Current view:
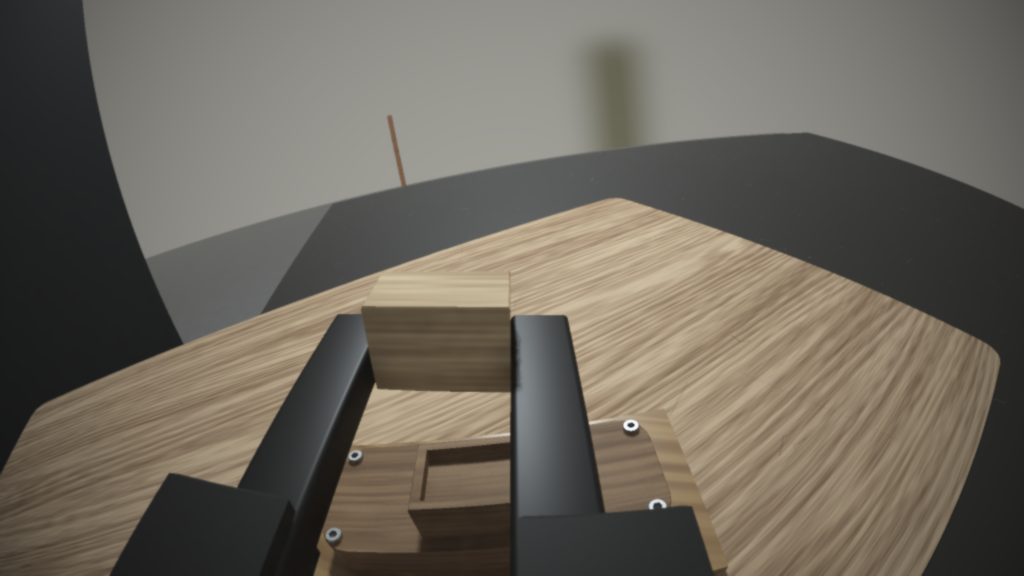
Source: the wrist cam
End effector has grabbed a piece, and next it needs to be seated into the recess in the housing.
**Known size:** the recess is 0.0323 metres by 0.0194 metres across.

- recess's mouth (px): (478, 470)
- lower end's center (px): (447, 369)
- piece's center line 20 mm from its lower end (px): (439, 292)
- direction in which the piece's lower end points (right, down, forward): [0.00, 0.89, 0.46]
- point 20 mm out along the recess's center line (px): (463, 421)
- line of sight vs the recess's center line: 41 degrees
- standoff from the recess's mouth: 37.3 mm
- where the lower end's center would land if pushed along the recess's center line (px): (477, 470)

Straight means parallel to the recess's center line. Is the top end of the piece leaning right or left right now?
Right

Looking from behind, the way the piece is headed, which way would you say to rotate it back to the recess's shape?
Counterclockwise.

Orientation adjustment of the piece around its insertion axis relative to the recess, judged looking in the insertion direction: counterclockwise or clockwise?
counterclockwise

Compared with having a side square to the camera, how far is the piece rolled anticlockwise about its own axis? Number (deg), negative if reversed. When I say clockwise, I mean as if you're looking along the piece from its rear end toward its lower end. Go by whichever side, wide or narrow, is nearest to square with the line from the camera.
-10

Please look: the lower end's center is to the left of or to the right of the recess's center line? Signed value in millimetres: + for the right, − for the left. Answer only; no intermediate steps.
-0.3
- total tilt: 8 degrees
